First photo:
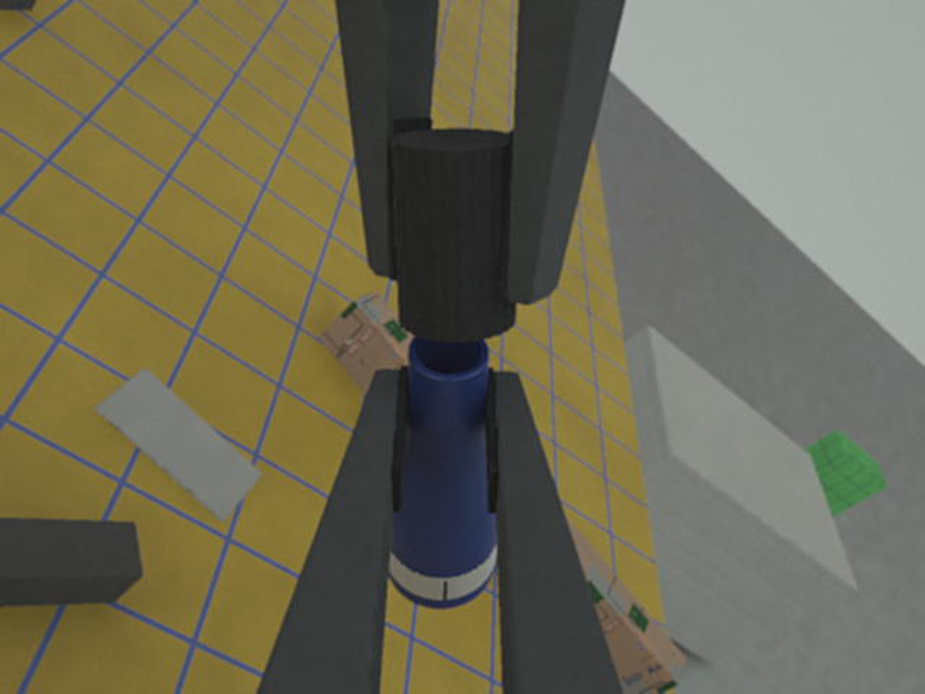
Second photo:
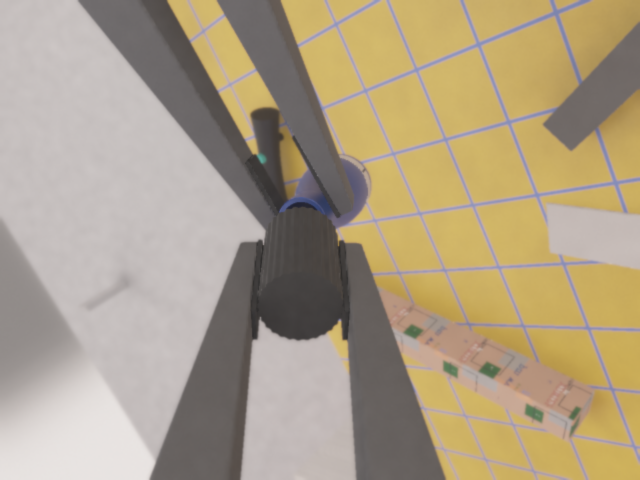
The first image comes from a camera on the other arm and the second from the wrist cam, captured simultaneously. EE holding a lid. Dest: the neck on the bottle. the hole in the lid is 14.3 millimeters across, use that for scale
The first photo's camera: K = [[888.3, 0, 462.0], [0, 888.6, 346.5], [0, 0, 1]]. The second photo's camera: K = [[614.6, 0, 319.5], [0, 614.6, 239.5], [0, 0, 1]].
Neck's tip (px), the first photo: (448, 350)
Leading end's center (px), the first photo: (457, 319)
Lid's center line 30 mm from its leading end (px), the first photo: (455, 139)
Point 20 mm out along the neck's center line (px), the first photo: (452, 256)
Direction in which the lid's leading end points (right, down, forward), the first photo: [0.01, 0.92, 0.40]
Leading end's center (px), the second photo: (301, 239)
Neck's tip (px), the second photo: (301, 222)
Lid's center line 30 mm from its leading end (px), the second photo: (300, 307)
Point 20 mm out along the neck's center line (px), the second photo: (283, 239)
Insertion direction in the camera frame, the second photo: [0.19, -0.24, 0.95]
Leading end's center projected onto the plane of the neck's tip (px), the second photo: (304, 236)
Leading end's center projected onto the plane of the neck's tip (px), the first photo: (456, 335)

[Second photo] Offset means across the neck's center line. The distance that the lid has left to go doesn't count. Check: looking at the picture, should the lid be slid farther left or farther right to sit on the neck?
Farther left

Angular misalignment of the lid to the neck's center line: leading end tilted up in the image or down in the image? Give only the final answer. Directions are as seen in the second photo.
Up

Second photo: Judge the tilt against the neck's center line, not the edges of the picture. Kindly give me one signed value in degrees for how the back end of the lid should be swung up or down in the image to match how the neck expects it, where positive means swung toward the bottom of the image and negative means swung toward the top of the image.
-17.1°

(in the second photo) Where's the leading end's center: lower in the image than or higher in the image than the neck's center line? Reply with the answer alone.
Lower

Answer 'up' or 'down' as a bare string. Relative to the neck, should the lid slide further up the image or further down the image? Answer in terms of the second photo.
up

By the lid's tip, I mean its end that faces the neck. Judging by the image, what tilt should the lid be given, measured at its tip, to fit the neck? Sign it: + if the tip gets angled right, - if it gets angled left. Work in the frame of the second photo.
11.8°

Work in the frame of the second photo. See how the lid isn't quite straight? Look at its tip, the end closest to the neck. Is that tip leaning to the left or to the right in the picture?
Left

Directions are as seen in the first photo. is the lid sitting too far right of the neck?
yes

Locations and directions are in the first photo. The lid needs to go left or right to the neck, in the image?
Left

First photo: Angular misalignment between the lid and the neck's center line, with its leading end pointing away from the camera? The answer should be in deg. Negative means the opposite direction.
-20.8

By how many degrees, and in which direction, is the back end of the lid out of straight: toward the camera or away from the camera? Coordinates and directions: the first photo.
20.8°, away from the camera
